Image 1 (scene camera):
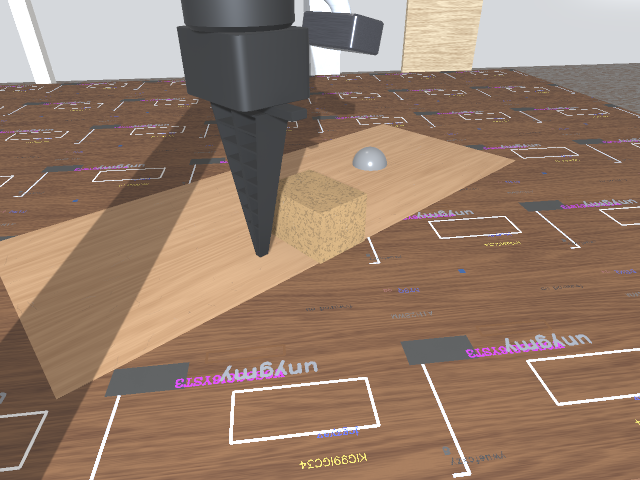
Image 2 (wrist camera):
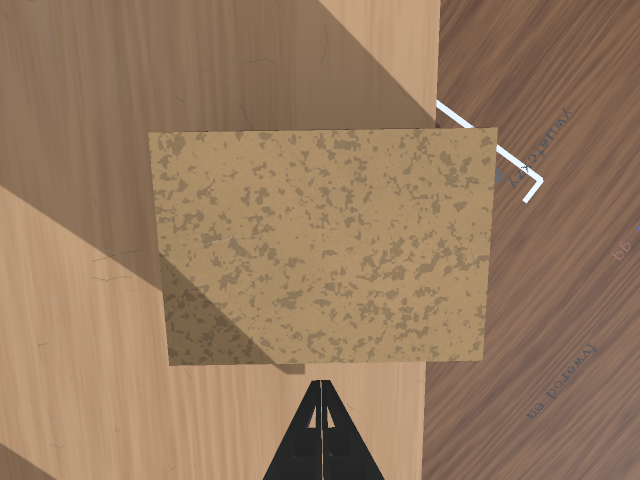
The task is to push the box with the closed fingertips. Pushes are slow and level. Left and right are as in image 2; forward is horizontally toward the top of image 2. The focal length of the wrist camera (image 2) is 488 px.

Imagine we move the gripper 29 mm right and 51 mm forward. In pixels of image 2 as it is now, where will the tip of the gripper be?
[416, 239]

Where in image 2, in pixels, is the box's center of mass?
[323, 231]

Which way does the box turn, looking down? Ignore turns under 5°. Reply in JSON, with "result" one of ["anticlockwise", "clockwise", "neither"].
{"result": "anticlockwise"}

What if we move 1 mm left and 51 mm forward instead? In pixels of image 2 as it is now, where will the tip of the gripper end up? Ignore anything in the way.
[319, 240]

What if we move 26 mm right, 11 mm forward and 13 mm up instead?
[407, 379]
